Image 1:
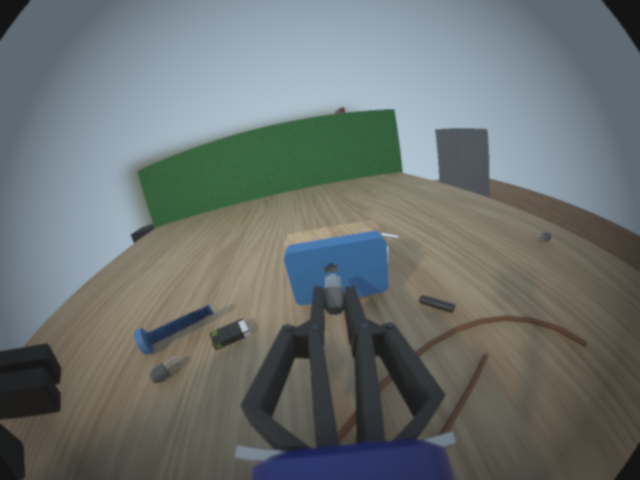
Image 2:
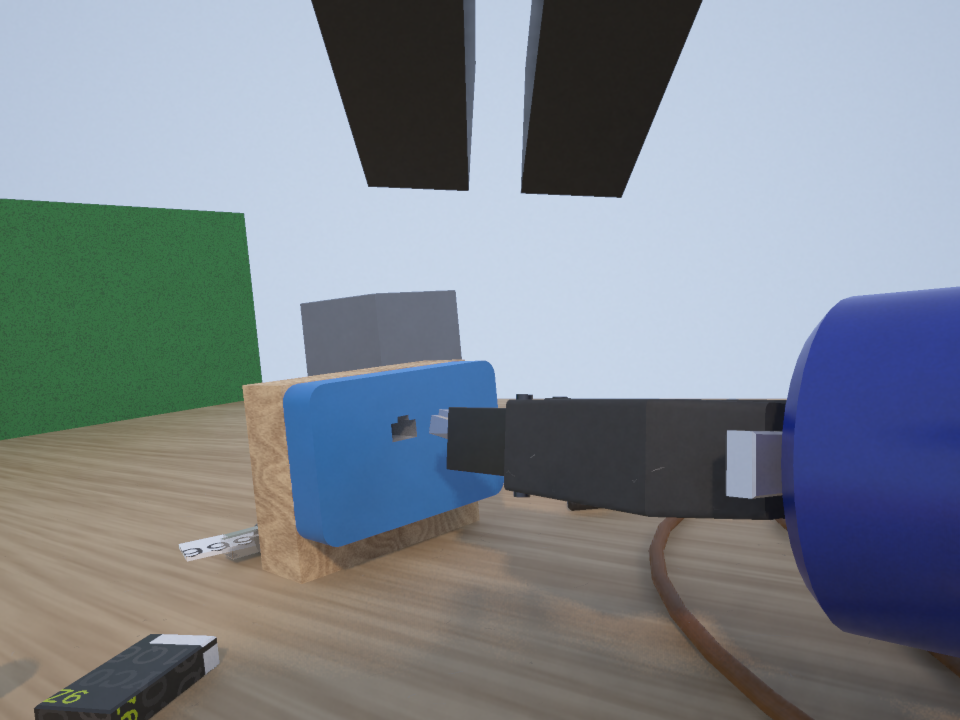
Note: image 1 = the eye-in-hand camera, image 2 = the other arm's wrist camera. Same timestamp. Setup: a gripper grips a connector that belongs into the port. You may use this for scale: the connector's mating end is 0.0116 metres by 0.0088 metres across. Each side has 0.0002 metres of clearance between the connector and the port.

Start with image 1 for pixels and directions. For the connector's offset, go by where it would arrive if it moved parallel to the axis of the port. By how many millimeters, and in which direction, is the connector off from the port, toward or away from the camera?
3.3 mm toward the camera
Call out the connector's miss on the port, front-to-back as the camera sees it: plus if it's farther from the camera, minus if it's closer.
-3.3 mm
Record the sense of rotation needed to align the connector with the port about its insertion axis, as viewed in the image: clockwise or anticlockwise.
anticlockwise
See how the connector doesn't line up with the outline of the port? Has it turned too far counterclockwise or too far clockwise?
clockwise
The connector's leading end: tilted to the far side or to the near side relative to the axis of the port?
Near side
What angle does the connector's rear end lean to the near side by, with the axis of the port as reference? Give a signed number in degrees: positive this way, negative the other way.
-9
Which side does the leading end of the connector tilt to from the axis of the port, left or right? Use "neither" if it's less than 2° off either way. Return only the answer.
neither
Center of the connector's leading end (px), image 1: (332, 279)
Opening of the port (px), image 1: (331, 269)
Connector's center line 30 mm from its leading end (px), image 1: (334, 306)
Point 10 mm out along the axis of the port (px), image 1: (331, 274)
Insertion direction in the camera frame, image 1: [0.00, -0.41, 0.91]
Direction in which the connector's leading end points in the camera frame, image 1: [0.00, -0.54, 0.84]
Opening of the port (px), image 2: (404, 430)
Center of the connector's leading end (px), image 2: (442, 424)
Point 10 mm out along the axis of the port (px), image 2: (420, 431)
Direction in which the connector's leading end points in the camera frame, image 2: [-0.68, -0.13, 0.72]
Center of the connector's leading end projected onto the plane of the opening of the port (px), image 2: (403, 421)
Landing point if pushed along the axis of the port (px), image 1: (330, 265)
